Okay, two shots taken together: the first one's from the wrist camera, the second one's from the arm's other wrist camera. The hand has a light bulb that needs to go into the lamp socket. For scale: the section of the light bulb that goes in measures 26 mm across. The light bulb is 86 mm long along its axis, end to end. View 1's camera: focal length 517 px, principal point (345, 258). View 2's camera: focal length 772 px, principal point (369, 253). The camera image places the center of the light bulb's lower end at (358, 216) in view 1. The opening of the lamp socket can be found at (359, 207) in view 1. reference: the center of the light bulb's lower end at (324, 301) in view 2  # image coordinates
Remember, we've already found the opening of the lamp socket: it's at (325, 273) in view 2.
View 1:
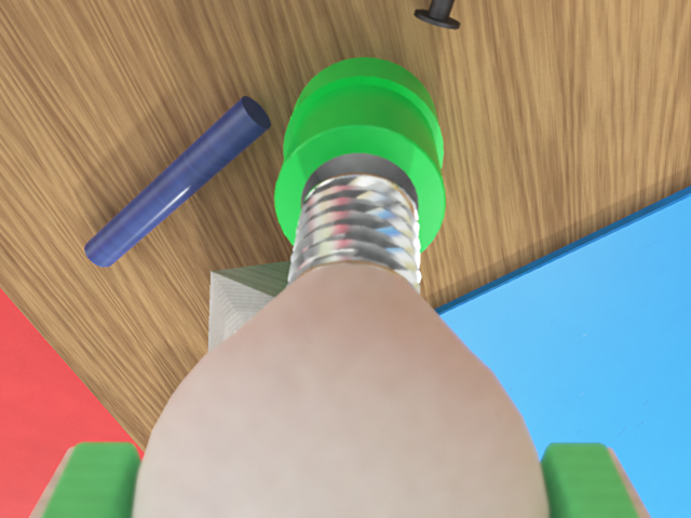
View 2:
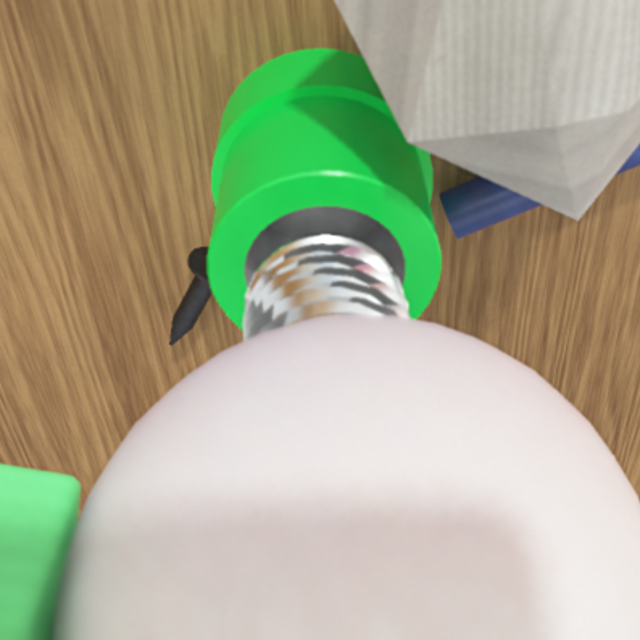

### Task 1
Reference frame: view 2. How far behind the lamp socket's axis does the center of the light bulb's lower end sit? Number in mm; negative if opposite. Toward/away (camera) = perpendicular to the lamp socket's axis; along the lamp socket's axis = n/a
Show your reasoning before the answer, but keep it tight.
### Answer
View 2: leading end at (324, 301), lamp socket at (325, 273)
View 1: leading end at (358, 216), lamp socket at (359, 207)
Let g be the gap along the axis, d the offset away from view 2's camera, and s the offset to the right in view 2
s ≈ -0.3 mm
In view 2 it looks 4.7 mm out along the axis: 0.62 g + 0.78 d = 4.7
In view 1 it looks 1.8 mm out along the axis: 0.51 g - 0.82 d + 0.25 s = 1.8
Solving: g = 5.9 mm, d = 1.4 mm
Answer: +1.4
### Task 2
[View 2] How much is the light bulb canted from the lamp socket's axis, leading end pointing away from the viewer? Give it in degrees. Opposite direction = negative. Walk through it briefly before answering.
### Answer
If it were straight, the light bulb would be seen about 41° from end-on
It's seen about 30° from end-on
Its back end leans 41 - 30 = 11° toward the viewer, so its leading end points away from the viewer
Answer: +11
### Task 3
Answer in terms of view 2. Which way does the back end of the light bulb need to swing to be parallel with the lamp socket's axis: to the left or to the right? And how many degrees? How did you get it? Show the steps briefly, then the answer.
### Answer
Leading end at (324, 301)
50 mm back along its center line: (354, 535)
If it were straight, that would be at (330, 592)
The difference has a component of 24.1 px to the right
At about 9.18 px/mm, that's 24.1 / 9.18 = 2.6 mm
Its back end leans asin(2.6 / 50) = 3° that way, so its leading end points to the left
Answer: 3 degrees left
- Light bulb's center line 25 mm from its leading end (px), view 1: (352, 306)
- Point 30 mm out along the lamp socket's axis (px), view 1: (353, 291)
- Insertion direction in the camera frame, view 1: [0.06, -0.59, 0.80]
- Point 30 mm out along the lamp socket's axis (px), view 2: (329, 408)
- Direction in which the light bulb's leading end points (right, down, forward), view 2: [-0.12, -0.44, 0.89]
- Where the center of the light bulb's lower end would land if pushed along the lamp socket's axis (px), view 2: (323, 279)
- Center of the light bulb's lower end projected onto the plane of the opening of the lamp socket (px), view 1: (359, 202)
